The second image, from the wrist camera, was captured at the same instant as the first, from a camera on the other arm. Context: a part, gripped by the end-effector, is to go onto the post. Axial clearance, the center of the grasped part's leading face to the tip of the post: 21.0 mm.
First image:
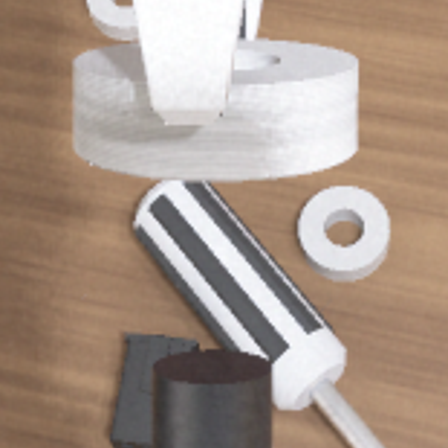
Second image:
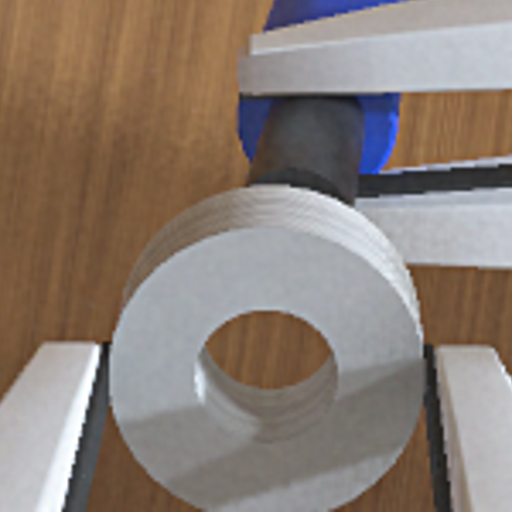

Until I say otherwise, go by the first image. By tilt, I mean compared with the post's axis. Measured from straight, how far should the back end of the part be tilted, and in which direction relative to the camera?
4.8°, away from the camera
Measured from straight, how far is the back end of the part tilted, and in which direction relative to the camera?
4.8°, toward the camera
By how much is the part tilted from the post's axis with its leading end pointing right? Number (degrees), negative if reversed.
0.4
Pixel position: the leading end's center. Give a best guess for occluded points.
(216,147)
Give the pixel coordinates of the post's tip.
(213,366)
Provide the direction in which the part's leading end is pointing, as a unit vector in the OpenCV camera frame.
[-0.01, 0.99, 0.12]
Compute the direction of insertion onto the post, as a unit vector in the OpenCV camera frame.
[-0.02, 1.00, 0.03]
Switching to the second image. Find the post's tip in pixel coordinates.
(293,222)
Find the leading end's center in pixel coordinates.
(269,326)
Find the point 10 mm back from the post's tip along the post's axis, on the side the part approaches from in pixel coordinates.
(283,268)
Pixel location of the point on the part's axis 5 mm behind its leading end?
(268,355)
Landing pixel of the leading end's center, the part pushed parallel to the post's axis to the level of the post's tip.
(293,221)
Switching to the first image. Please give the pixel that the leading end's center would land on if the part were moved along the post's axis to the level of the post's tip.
(213,366)
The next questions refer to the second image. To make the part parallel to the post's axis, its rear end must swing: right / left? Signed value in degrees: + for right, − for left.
-4.8
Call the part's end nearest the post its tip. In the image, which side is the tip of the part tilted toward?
Left
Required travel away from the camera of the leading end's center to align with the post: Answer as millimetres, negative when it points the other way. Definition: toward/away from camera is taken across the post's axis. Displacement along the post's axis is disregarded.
0
